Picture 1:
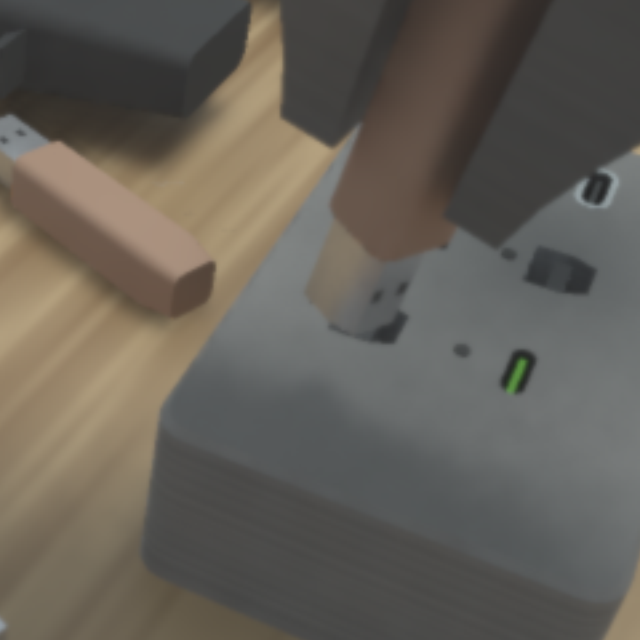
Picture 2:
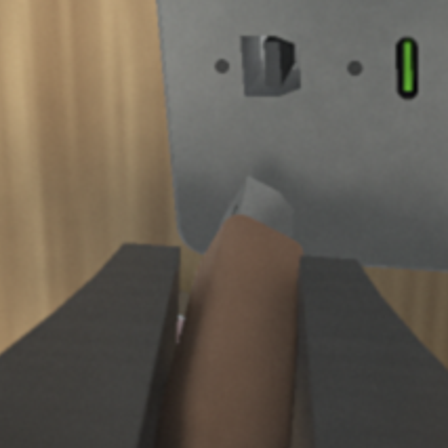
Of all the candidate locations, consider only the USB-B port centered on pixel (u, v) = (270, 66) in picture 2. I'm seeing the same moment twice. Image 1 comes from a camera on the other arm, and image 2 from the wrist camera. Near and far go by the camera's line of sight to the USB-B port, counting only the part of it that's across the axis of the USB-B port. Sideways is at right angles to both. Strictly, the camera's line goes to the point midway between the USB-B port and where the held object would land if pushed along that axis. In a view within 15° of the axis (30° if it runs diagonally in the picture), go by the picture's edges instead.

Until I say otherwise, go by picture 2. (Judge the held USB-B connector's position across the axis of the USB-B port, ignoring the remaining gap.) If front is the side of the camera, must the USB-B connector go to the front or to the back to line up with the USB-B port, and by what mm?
To the front, 13.3 mm.
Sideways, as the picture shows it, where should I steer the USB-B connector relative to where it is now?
Further left
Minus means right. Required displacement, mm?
7.9 mm
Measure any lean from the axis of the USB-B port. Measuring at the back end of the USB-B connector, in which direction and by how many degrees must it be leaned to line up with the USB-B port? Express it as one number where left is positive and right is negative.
+7°
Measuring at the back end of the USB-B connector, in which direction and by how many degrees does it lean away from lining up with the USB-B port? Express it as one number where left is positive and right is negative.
-7°
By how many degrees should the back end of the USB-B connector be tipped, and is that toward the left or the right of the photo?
7°, toward the left.
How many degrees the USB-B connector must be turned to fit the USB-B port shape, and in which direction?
31° counterclockwise
